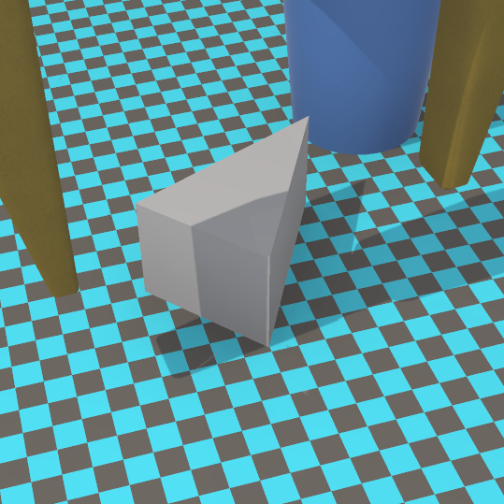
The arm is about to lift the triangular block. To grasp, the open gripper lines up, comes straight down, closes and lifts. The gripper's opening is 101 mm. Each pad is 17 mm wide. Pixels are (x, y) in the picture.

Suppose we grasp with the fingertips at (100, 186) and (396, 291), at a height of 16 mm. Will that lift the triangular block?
Yes.
